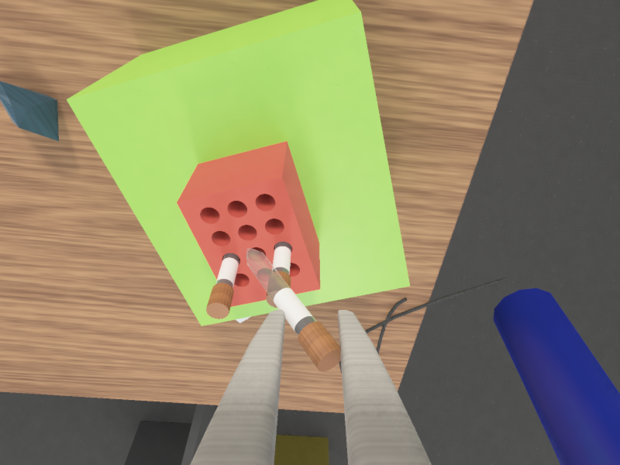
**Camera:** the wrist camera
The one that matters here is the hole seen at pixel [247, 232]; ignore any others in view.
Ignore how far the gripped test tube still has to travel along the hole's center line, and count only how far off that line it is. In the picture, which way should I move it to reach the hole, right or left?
left
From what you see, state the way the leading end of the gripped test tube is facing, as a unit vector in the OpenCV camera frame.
[-0.51, -0.53, 0.68]
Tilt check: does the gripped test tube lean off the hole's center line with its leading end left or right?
Left
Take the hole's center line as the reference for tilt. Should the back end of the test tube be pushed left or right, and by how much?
Left, 31°
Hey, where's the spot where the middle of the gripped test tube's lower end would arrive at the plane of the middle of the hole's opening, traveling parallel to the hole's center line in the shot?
(254, 221)
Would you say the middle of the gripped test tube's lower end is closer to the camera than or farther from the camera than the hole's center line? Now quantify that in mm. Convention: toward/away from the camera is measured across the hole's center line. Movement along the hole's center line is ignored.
Closer, 7.9 mm
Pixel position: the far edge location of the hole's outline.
(245, 240)
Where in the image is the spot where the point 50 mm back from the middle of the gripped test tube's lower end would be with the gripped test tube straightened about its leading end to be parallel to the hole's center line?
(229, 336)
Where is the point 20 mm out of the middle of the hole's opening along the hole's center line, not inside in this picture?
(241, 257)
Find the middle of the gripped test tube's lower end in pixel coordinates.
(248, 249)
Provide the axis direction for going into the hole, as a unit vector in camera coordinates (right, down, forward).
[0.01, -0.56, 0.83]
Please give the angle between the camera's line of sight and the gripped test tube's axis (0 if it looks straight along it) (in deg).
44°
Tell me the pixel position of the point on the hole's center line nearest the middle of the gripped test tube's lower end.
(240, 262)
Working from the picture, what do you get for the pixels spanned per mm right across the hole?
2.0
